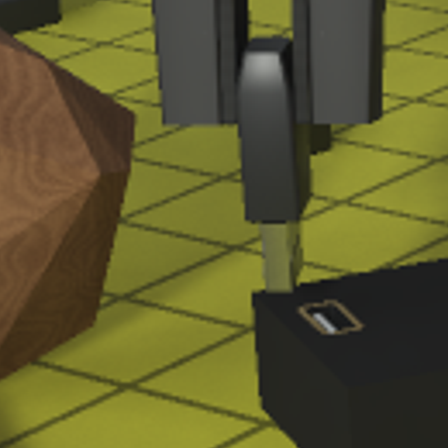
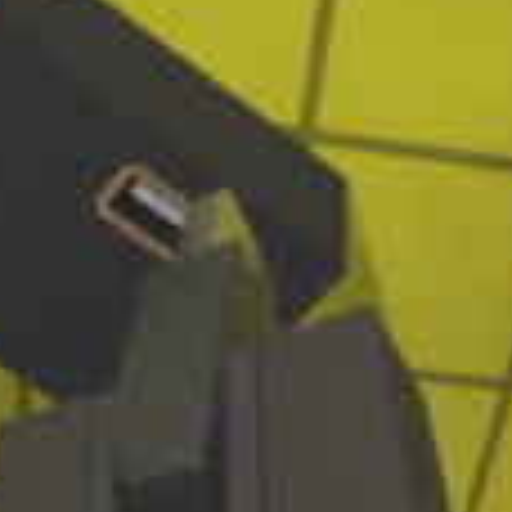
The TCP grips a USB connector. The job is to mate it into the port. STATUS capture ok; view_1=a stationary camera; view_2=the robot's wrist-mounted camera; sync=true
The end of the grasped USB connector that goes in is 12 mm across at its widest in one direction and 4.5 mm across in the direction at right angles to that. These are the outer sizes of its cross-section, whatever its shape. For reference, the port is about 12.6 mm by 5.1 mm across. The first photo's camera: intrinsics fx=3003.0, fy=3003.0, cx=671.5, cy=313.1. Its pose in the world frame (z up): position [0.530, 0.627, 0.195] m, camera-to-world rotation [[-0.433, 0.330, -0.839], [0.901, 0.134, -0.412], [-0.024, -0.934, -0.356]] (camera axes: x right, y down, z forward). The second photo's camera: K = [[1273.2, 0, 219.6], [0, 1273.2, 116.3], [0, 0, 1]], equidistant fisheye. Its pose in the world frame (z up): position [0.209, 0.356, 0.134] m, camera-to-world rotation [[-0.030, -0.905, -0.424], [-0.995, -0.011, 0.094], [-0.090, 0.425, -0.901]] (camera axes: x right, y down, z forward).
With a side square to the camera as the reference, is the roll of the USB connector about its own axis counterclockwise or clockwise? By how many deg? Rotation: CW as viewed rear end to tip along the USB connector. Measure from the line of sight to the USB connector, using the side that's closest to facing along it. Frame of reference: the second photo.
Counterclockwise, 32.5°
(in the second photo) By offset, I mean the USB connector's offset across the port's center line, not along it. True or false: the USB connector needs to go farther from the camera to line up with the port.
True
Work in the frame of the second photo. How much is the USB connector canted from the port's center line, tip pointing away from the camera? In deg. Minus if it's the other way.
0.0
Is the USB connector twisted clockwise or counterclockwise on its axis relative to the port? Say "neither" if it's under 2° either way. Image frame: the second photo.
Clockwise
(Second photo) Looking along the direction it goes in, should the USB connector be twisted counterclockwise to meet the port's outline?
Yes.
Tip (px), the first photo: [284, 279]
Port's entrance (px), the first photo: [330, 318]
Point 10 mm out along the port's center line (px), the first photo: [326, 260]
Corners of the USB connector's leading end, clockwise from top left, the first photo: [277, 266], [304, 266], [292, 291], [264, 292]
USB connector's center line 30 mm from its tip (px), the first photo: [271, 103]
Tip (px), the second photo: [232, 244]
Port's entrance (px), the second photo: [167, 223]
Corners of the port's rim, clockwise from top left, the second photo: [132, 172], [230, 241], [200, 273], [104, 205]
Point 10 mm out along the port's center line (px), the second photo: [154, 275]
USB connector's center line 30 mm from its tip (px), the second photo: [201, 438]
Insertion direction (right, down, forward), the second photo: [0.09, -0.43, 0.90]
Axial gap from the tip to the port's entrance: 6.2 mm
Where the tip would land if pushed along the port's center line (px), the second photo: [237, 213]
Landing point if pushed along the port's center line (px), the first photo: [287, 314]
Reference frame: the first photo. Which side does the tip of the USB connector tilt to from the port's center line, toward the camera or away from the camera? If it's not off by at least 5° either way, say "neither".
neither
